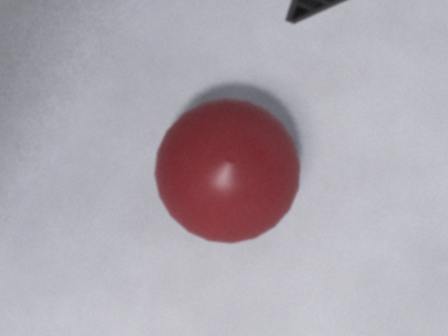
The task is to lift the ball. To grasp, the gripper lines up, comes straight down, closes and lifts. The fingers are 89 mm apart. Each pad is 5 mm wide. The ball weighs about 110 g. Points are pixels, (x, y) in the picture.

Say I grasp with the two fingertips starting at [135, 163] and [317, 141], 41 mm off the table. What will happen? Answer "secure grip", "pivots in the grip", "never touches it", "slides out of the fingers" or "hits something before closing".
secure grip
